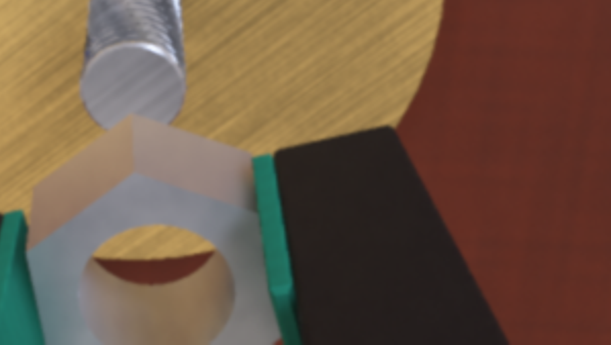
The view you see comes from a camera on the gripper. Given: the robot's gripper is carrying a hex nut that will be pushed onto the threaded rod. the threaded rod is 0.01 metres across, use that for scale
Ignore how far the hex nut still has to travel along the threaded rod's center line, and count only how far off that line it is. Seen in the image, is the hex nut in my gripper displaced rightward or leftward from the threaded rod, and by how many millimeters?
Rightward, 2 mm

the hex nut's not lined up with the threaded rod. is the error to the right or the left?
to the right

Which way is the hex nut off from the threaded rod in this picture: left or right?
right
